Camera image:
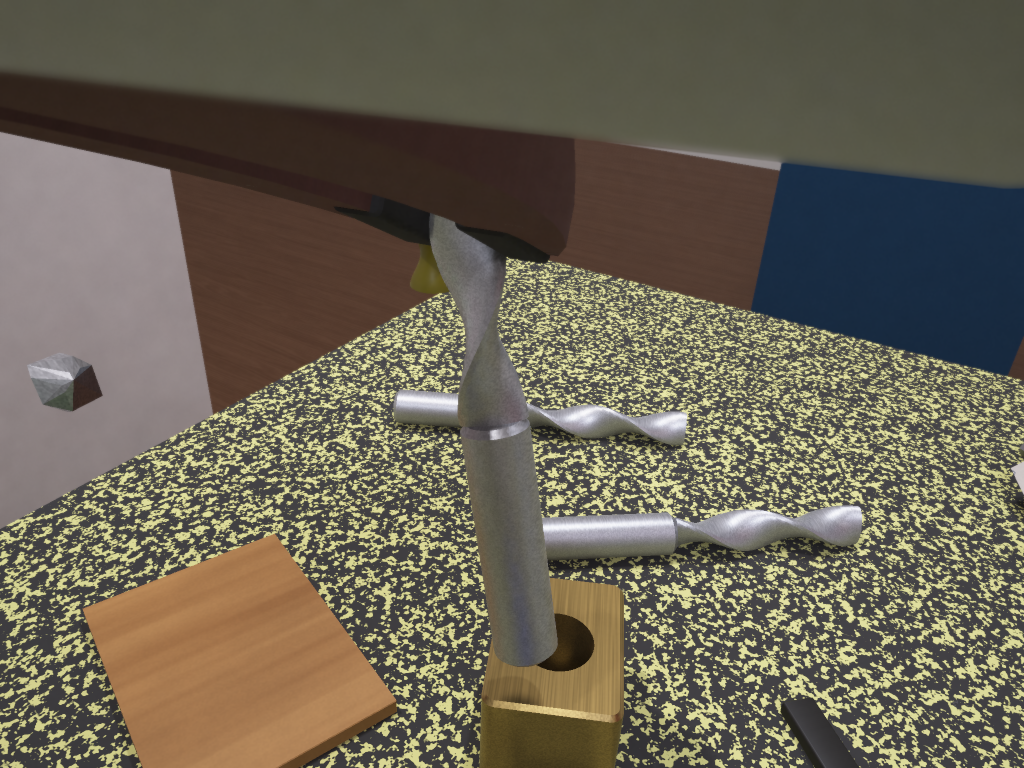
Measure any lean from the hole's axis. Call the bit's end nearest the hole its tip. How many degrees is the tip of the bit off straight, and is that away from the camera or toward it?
12°, toward the camera
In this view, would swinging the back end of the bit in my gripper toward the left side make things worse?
Yes
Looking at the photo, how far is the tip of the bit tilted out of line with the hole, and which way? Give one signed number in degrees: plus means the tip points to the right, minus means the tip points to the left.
11°
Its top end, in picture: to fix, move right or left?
right
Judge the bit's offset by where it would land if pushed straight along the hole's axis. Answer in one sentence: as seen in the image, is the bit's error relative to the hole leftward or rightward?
Its error is leftward.
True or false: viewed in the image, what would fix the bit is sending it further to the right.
True
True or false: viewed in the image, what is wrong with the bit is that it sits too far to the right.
False
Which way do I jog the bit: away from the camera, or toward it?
away
